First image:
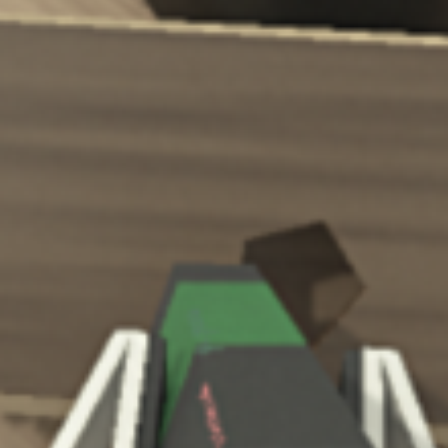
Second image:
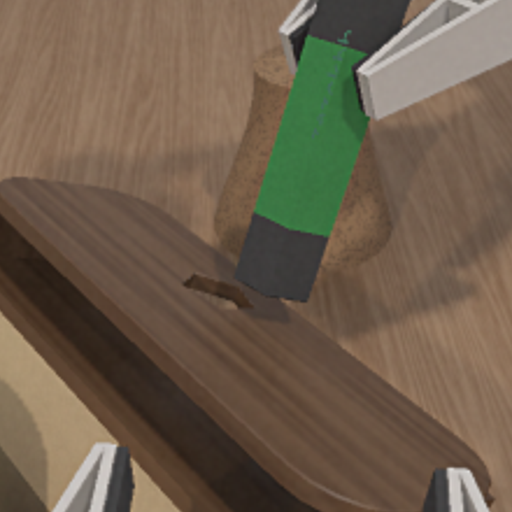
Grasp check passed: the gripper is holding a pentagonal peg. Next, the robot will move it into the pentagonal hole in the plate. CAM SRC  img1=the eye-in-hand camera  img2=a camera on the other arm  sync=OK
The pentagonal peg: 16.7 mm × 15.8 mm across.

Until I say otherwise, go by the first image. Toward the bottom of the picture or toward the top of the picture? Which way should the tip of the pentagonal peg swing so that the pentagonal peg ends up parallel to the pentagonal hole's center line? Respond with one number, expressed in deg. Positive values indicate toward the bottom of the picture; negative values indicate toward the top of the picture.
1

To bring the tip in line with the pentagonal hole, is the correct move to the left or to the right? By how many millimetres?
11 mm right

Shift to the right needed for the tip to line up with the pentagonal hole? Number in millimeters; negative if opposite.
11

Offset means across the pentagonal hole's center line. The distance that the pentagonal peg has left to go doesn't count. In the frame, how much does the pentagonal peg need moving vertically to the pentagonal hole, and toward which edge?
3 mm, toward the top edge

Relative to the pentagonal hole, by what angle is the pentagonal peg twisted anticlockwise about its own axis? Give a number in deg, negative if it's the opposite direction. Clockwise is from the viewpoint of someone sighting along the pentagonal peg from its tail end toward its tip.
-15

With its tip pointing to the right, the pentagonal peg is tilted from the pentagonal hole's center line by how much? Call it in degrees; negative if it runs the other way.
-6

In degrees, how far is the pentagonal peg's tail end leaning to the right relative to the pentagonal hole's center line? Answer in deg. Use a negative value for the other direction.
6
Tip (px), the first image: (212, 317)
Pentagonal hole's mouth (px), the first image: (297, 285)
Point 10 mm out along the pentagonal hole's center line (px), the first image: (299, 297)
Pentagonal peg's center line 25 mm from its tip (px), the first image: (228, 360)
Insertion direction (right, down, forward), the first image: [0.07, -0.16, 0.99]
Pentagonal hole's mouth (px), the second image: (218, 291)
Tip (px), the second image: (271, 288)
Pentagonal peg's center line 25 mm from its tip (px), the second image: (308, 174)
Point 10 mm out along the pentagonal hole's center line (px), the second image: (234, 250)
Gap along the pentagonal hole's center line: 7 mm
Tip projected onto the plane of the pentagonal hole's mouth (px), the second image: (260, 315)
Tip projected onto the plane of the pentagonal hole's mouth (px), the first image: (213, 308)
